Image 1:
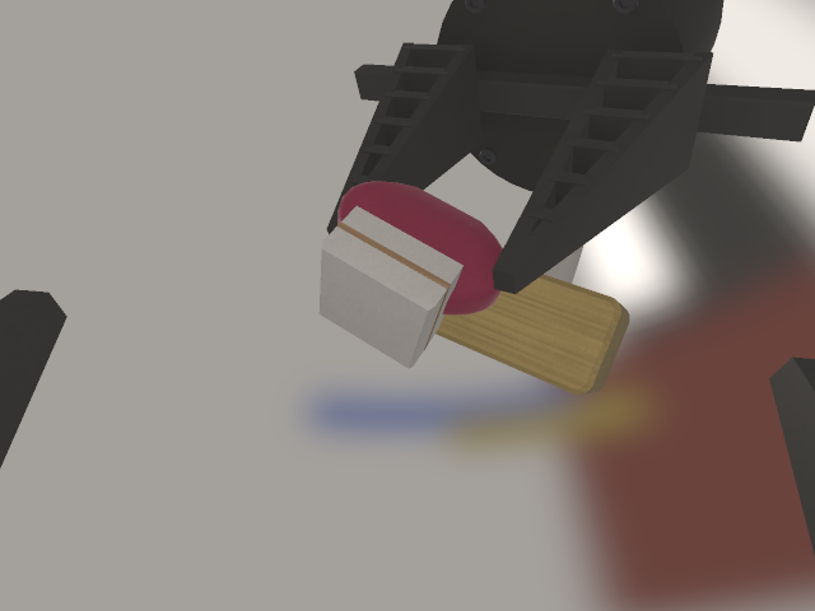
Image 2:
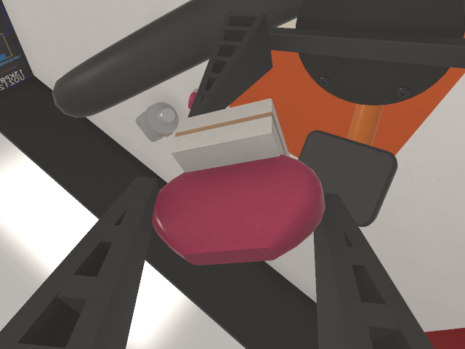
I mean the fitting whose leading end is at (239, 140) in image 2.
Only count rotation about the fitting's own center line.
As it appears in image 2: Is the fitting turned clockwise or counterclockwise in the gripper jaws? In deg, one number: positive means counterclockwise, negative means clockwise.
22
